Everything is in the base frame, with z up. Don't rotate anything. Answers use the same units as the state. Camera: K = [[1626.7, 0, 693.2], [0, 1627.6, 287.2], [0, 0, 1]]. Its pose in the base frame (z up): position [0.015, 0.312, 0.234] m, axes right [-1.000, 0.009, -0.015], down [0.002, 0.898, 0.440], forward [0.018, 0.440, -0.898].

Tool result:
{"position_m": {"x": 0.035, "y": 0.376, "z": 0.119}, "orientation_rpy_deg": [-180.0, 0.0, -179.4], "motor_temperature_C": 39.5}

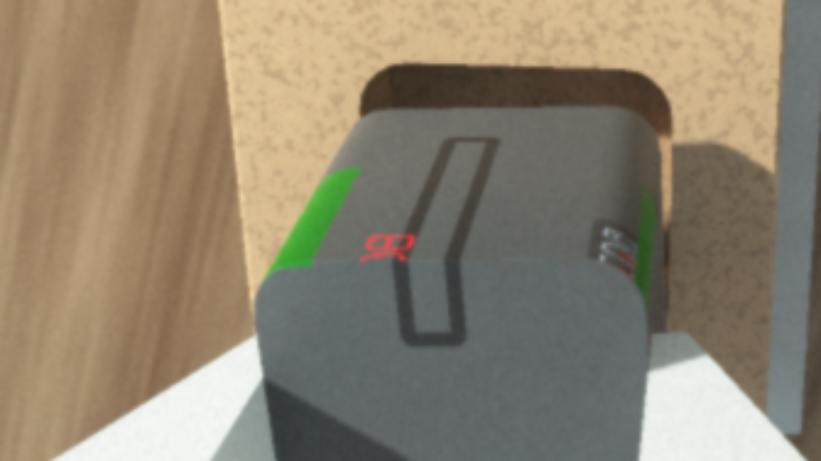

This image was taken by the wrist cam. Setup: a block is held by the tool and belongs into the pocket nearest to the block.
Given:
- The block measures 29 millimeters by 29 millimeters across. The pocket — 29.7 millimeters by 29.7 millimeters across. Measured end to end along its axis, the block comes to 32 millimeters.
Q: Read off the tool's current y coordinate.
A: 0.376
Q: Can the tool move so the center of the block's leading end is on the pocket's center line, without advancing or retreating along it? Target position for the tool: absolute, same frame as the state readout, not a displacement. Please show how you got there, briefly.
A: Now at {"x": 0.035, "y": 0.376, "z": 0.119}
Move by {"x": 0.000, "y": -0.001, "z": 0.000}
x: 0.035 + 0.000 = 0.035
y: 0.376 - 0.001 = 0.375
z: 0.119 + 0.000 = 0.119
Answer: {"x": 0.035, "y": 0.375, "z": 0.119}
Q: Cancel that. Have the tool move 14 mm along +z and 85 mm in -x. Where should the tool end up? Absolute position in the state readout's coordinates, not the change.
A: {"x": -0.050, "y": 0.376, "z": 0.133}
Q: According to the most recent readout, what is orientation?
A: [-180.0, 0.0, -179.4]
